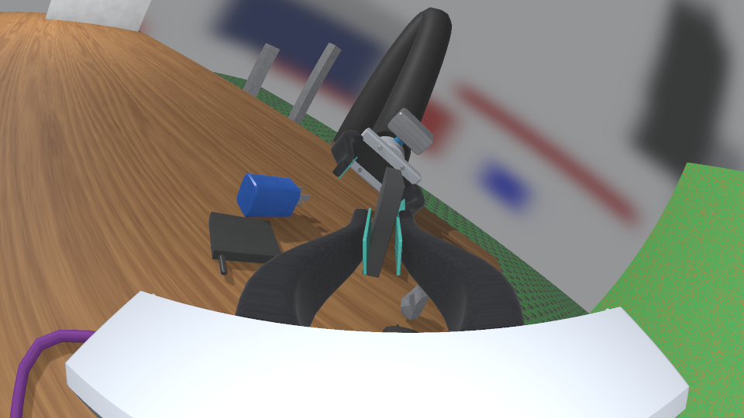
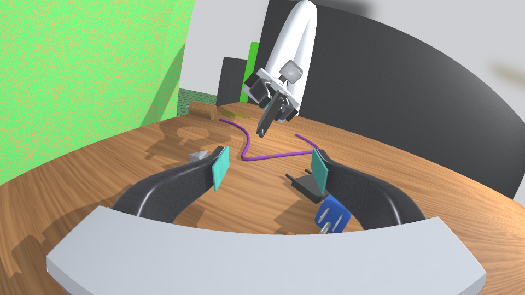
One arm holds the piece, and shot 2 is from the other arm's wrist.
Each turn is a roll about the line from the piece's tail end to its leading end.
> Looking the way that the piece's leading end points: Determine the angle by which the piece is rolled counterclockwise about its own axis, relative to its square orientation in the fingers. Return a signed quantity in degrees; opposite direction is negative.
-13

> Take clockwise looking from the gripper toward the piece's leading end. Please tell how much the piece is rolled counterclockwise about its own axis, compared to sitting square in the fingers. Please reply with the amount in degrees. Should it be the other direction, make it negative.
-13

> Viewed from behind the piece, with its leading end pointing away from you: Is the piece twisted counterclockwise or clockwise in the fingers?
clockwise

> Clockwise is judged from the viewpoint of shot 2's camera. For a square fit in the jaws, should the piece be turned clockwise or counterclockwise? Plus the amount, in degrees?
clockwise, 13 deg
